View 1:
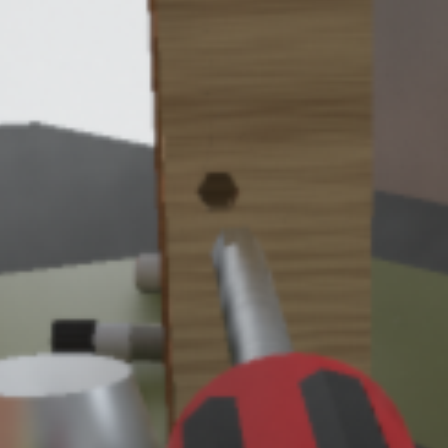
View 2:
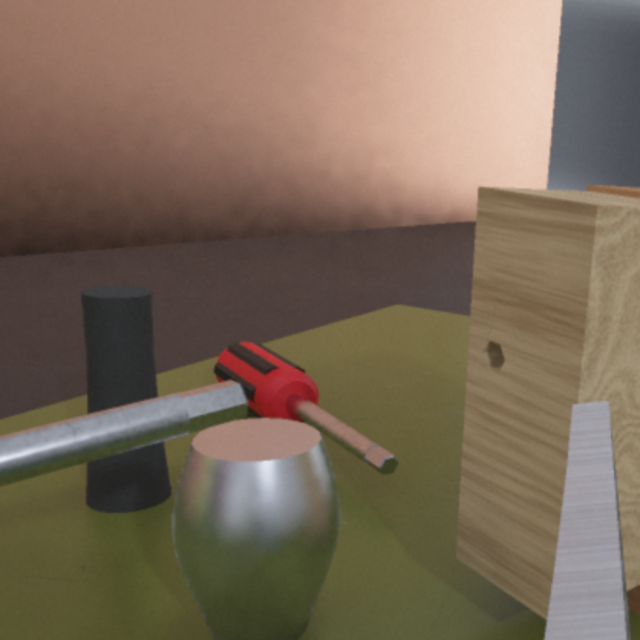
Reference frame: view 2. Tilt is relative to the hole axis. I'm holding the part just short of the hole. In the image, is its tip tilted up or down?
Up
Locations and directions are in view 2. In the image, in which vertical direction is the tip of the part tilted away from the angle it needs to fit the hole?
Up
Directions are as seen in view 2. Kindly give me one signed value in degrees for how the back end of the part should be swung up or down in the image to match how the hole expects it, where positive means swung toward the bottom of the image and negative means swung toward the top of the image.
-6.3°
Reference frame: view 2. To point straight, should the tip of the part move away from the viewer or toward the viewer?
away
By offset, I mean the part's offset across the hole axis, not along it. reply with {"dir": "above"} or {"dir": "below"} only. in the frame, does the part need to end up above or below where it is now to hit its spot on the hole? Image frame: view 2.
{"dir": "above"}
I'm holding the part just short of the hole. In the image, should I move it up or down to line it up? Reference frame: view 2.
up
